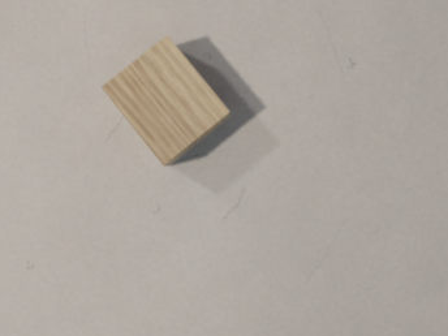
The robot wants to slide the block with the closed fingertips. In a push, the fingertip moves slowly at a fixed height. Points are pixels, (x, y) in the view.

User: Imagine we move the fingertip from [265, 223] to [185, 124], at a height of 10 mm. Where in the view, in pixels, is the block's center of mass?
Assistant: [168, 102]

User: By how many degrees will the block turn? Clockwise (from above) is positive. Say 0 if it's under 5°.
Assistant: 0
